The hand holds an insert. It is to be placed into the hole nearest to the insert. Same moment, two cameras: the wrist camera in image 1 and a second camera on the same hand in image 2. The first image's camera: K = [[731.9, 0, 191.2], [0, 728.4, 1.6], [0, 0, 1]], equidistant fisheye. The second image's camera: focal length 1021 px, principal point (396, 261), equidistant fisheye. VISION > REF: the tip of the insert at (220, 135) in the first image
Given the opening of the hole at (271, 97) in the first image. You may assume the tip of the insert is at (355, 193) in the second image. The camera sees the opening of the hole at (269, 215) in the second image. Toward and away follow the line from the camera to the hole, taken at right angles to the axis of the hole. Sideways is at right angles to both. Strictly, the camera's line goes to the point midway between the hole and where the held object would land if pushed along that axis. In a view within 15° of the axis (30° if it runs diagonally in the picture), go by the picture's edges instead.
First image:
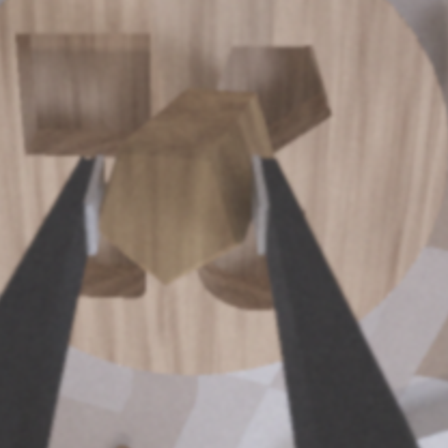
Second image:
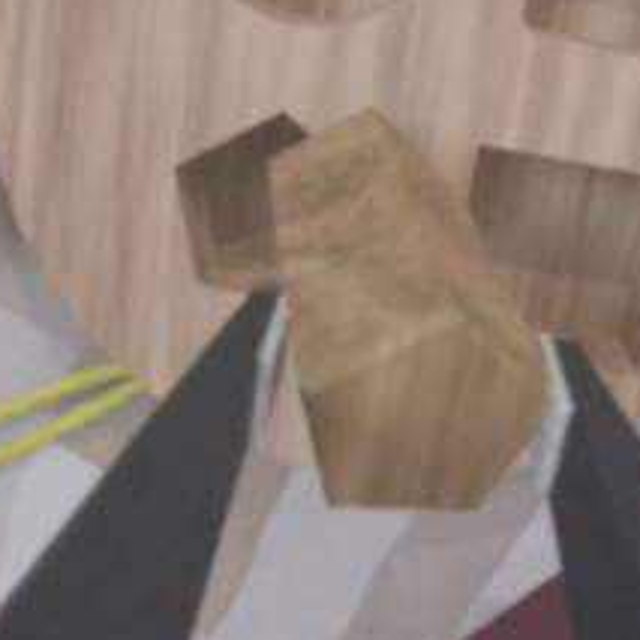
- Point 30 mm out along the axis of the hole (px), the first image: (282, 139)
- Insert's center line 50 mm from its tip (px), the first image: (182, 190)
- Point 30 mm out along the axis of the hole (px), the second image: (243, 267)
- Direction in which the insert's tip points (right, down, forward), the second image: [-0.16, -0.49, 0.86]
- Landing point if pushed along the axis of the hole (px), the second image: (357, 183)
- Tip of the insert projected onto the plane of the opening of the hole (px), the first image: (219, 125)

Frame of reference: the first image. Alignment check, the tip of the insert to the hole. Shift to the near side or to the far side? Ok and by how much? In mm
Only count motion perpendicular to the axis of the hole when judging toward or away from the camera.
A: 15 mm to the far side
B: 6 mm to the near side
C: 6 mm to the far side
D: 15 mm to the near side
B

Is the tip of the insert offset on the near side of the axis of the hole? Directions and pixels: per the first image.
No

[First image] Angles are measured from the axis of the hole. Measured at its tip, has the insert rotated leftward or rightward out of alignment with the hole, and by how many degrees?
Rightward, 10°

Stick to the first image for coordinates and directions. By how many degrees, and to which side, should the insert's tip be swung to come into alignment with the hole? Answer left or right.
10 degrees, left

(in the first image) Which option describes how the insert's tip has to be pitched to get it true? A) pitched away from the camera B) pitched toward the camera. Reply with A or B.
B

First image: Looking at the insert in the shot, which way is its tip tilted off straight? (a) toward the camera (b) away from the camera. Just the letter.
b

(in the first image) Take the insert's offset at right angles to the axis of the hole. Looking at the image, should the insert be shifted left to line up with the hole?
No

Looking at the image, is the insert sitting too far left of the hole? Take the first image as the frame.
Yes

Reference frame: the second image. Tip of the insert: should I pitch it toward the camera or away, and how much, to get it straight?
Away, 7°
